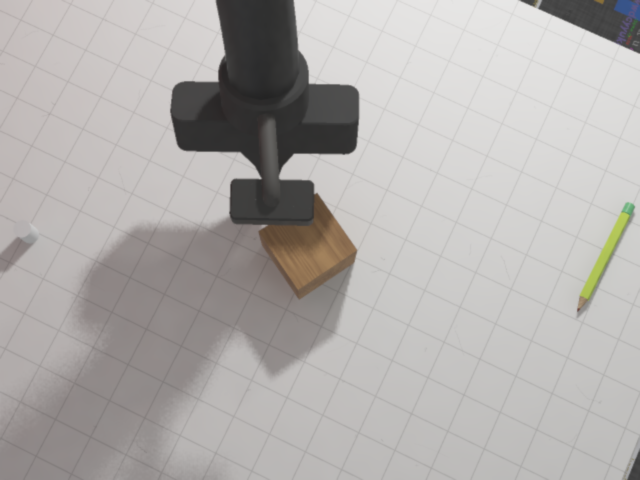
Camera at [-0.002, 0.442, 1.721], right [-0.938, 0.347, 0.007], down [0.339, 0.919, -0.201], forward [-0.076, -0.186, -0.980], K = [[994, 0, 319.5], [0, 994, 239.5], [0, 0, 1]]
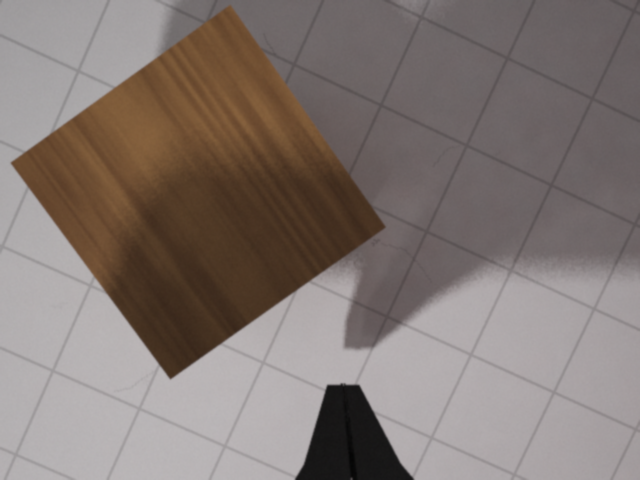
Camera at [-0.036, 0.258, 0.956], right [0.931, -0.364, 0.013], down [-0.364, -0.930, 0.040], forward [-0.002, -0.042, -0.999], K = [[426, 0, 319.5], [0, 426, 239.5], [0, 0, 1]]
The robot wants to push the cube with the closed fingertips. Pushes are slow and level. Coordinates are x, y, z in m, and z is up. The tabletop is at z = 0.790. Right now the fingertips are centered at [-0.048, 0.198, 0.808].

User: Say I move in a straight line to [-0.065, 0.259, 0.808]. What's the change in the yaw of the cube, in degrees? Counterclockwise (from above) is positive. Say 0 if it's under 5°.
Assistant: -15

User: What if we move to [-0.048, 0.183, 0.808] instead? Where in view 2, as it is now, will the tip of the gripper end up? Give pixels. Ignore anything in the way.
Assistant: [358, 433]

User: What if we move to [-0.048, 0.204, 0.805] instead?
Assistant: [336, 374]

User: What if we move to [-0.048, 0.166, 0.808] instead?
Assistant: [375, 475]

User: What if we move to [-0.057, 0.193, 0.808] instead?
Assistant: [325, 416]

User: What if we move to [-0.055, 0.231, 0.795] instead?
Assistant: [293, 307]

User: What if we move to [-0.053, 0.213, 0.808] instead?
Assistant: [314, 361]
